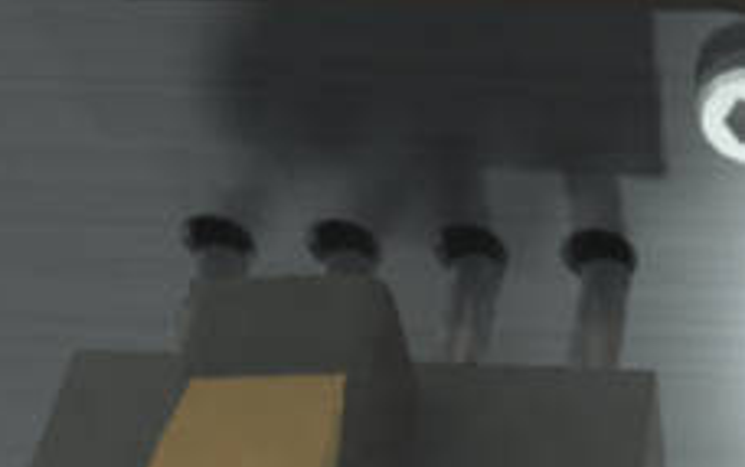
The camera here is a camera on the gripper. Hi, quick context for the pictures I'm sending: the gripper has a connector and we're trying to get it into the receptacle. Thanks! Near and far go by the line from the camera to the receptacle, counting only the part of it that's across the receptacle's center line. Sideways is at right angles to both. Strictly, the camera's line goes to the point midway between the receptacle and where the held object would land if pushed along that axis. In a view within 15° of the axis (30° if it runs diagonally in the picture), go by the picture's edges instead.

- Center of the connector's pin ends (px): (414, 270)
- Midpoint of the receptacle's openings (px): (407, 249)
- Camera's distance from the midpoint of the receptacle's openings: 10.6 cm

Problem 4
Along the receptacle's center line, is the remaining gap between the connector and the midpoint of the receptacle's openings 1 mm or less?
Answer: Yes
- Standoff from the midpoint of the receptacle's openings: 0.1 cm
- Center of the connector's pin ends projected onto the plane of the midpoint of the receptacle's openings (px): (415, 263)

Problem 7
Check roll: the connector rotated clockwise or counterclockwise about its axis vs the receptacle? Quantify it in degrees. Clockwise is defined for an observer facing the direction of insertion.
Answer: 1.5° clockwise

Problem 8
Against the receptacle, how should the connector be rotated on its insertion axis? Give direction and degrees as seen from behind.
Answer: Anticlockwise 1.5°

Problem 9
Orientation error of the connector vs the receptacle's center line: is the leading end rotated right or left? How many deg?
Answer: 1.6° left

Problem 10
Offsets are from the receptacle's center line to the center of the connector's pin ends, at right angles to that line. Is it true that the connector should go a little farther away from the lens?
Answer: No

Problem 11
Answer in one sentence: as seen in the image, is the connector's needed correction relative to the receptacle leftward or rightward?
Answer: Its needed correction is leftward.

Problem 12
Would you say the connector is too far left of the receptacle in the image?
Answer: No
